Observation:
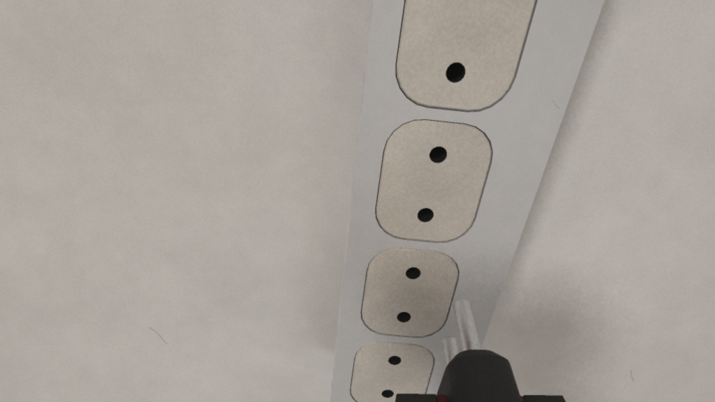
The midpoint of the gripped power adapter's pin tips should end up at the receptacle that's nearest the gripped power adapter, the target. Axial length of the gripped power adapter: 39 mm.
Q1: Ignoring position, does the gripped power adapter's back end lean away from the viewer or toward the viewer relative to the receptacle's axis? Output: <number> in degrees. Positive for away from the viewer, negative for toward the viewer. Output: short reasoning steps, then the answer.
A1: If it were straight, the gripped power adapter would be seen about 46° from end-on
It's seen about 59° from end-on
Its back end leans 59 - 46 = 13° away from the viewer, so its tip points toward the viewer
Answer: 13
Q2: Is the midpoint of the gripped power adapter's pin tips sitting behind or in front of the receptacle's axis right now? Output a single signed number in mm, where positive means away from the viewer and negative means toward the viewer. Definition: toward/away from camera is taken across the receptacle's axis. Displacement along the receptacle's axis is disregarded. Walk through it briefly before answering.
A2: Tip at (454, 322), receptacle at (408, 296)
Gap along the axis ≈ 17.6 mm
Pushed straight in, it lands at (442, 282)
Its miss has a component of 7.1 px toward the viewer
Scale that way ≈ 2.36 px/mm
Offset = 7.1 / 2.36 = 3.0 mm
Answer: -3.0
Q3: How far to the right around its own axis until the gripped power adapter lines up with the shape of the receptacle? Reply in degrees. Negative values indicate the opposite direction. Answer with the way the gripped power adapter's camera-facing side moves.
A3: 5
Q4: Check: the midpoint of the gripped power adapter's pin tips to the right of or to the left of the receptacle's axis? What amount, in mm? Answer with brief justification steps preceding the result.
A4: Tip at (454, 322), receptacle at (408, 296)
Gap along the axis ≈ 17.6 mm
Pushed straight in, it lands at (442, 282)
Its miss has a component of 36.4 px to the right
Scale that way ≈ 3.04 px/mm
Offset = 36.4 / 3.04 = 12.0 mm
Answer: Right, 12.0 mm
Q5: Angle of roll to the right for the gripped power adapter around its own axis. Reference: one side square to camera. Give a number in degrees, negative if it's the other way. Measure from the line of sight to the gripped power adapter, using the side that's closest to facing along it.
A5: 16
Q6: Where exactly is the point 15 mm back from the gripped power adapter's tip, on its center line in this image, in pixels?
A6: (465, 375)
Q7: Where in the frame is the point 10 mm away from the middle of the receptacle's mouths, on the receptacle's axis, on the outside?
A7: (411, 317)
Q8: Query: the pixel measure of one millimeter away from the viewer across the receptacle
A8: 2.3
